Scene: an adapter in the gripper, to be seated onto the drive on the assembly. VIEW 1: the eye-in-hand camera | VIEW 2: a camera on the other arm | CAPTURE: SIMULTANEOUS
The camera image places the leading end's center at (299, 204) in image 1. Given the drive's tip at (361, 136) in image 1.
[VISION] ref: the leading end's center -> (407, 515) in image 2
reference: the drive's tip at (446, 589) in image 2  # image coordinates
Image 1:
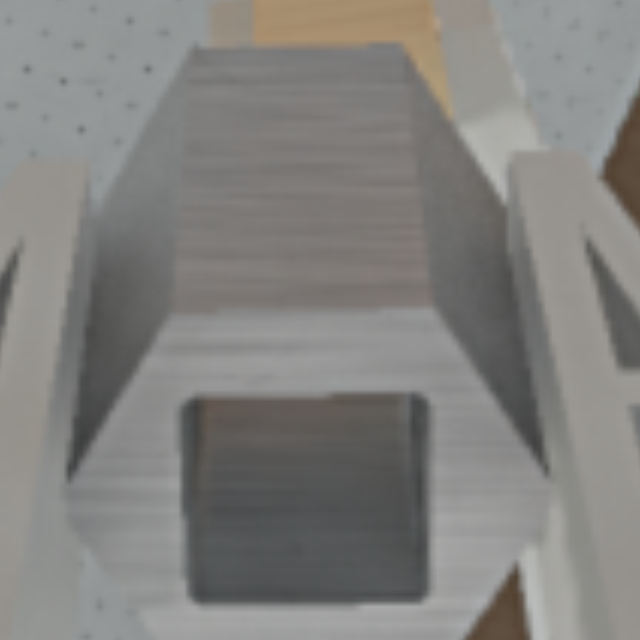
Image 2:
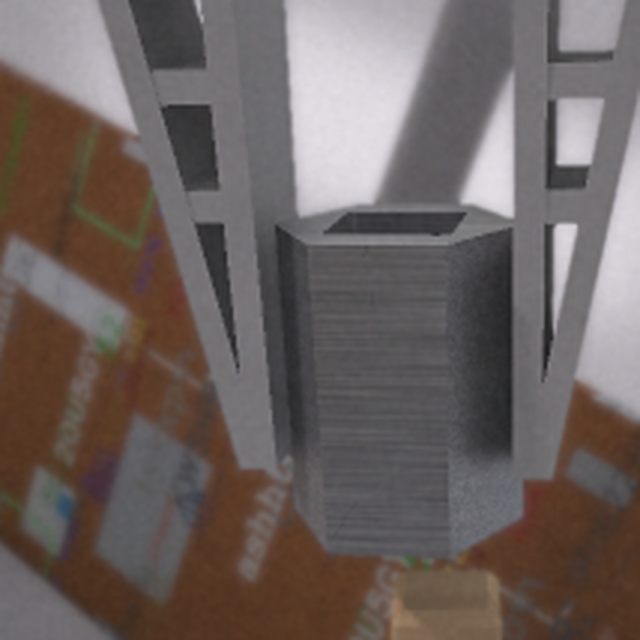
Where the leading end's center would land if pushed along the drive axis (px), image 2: (408, 586)
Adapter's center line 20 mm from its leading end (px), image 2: (401, 344)
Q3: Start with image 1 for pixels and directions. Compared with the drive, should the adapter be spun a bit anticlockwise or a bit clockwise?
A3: anticlockwise
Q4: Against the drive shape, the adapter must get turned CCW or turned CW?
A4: CCW
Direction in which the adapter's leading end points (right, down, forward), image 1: [0.03, -0.36, 0.93]
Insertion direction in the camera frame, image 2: [0.01, 0.89, 0.45]
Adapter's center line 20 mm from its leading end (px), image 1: (303, 370)
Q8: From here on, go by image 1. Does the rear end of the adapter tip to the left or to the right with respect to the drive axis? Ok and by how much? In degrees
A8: 1° left
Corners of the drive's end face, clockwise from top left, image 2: (402, 568), (489, 568), (492, 611), (399, 611)
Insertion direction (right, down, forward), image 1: [0.01, -0.38, 0.92]
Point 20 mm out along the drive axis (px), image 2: (446, 429)
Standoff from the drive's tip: 9.2 mm
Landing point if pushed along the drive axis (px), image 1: (295, 138)
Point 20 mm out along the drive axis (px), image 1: (380, 290)
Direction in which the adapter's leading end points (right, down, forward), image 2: [0.03, 0.90, 0.43]
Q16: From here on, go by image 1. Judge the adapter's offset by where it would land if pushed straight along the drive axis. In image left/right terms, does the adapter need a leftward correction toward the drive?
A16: No
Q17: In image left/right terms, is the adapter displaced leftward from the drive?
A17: Yes
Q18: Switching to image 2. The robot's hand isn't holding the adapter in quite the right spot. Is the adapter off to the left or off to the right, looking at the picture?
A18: It's off to the left.
